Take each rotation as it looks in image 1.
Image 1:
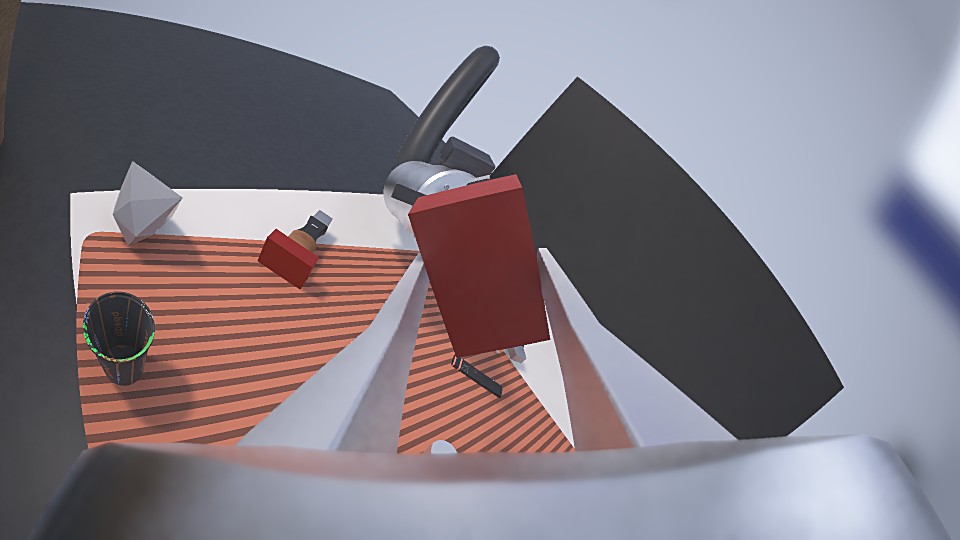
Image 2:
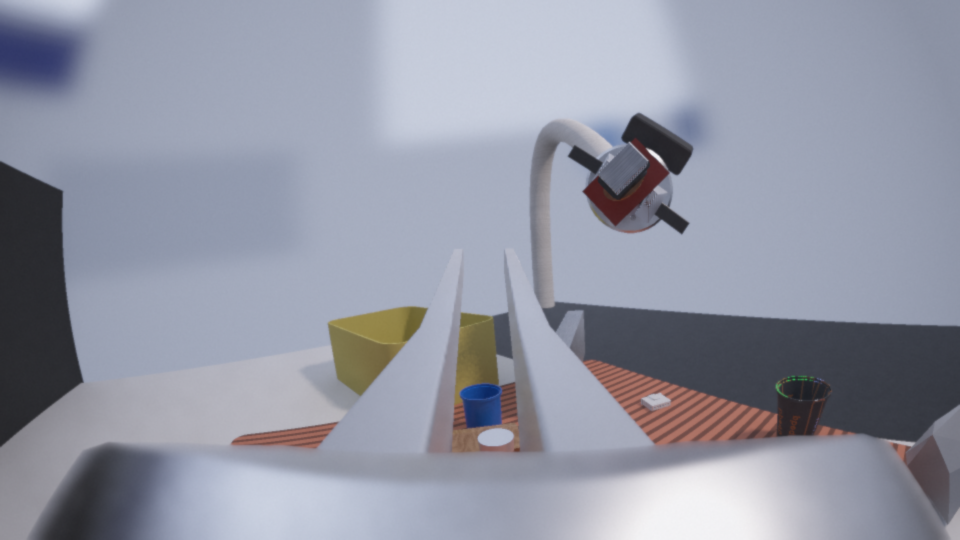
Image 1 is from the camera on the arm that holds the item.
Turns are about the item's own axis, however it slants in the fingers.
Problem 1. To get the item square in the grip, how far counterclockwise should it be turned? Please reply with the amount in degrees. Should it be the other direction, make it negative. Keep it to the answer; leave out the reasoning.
-13
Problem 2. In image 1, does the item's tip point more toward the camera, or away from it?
away
